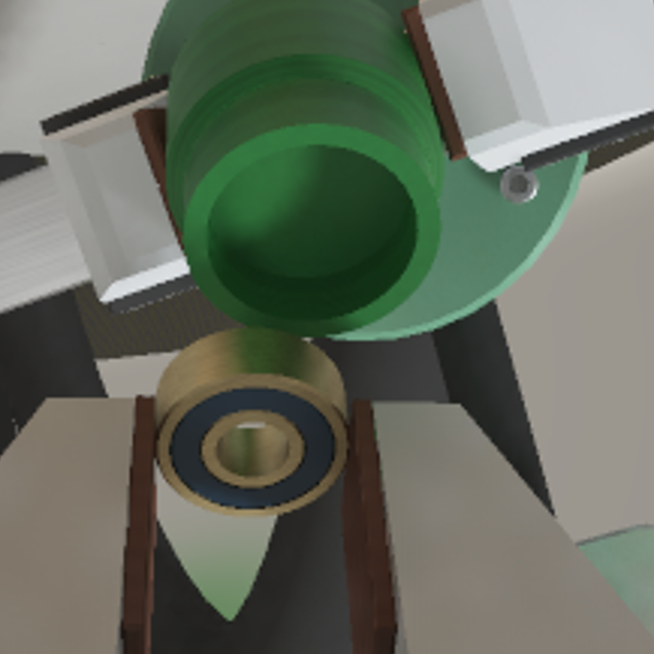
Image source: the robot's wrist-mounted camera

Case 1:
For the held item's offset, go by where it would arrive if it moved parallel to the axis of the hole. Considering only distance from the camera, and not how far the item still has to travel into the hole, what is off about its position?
It is too far from the camera

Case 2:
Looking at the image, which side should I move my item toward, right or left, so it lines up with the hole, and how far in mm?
Right, 6.6 mm
